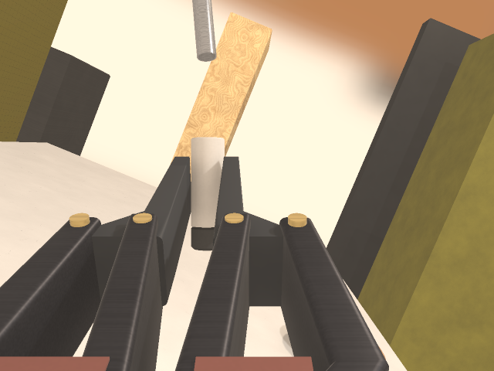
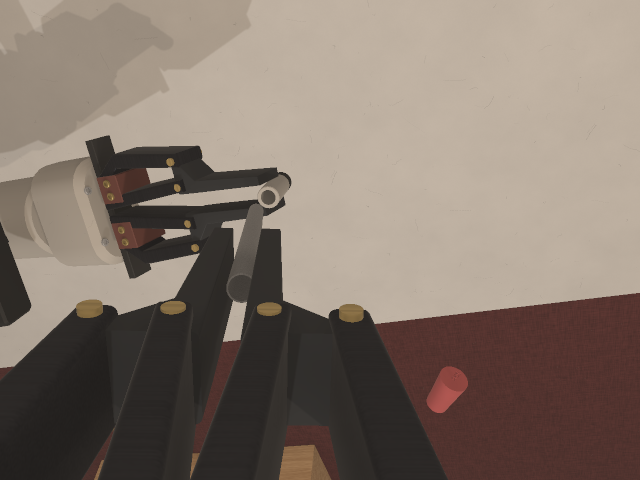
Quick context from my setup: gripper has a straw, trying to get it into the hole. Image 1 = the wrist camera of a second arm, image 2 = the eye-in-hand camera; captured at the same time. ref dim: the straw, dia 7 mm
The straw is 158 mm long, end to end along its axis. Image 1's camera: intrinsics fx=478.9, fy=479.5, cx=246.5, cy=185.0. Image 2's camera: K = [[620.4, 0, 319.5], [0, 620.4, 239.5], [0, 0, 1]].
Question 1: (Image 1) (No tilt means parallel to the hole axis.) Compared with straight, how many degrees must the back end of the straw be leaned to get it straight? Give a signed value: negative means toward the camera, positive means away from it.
-13.6°

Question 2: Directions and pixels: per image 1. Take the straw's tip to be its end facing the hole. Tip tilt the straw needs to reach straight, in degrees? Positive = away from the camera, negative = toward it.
+13.6°

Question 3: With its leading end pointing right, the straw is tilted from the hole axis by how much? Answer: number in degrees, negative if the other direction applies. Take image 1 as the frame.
+4.6

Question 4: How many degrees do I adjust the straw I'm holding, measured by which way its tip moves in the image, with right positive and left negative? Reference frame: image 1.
-4.6°
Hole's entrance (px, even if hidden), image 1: [207, 138]
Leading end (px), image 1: [206, 57]
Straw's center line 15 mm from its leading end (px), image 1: [203, 18]
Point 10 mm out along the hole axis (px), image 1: [207, 110]
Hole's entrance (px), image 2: [268, 197]
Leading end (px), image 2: [256, 210]
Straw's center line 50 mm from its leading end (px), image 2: [253, 224]
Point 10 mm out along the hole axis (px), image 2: [264, 202]
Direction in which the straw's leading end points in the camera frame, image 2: [-0.08, -0.16, 0.98]
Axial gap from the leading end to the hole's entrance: 29 mm
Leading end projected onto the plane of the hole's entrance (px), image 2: [268, 196]
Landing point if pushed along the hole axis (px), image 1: [206, 138]

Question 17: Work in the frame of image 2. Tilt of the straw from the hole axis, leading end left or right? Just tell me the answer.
Left
